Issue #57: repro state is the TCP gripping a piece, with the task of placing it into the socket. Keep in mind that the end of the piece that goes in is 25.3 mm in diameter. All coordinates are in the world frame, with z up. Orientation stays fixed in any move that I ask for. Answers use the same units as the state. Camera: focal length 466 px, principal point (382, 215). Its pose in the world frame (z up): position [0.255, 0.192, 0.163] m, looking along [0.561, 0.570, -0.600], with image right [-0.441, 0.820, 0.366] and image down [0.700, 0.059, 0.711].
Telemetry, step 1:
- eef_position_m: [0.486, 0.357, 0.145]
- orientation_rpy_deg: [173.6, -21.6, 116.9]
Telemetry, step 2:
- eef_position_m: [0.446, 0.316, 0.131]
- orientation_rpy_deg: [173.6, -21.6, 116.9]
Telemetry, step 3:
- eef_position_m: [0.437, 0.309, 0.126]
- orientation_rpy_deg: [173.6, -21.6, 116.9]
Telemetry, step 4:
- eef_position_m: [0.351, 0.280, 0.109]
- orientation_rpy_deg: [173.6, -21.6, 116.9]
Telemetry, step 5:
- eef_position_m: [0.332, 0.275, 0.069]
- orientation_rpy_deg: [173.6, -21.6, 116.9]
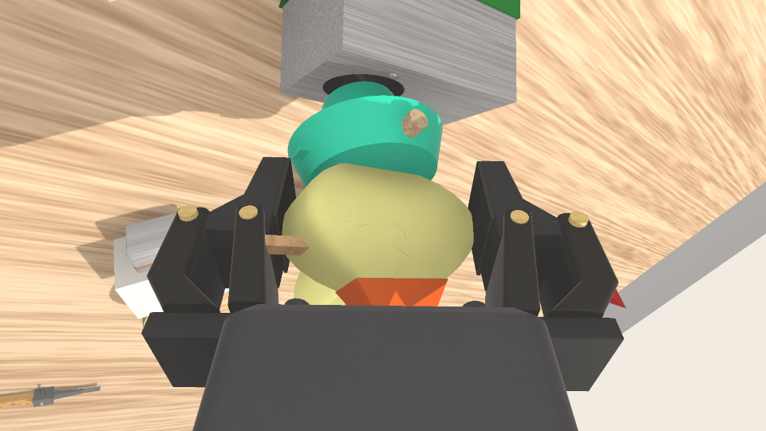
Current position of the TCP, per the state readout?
[0.332, 0.275, 0.069]
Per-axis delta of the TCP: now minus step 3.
[-0.105, -0.034, -0.057]
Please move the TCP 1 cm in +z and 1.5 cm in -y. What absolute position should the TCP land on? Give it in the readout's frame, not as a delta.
[0.332, 0.260, 0.079]
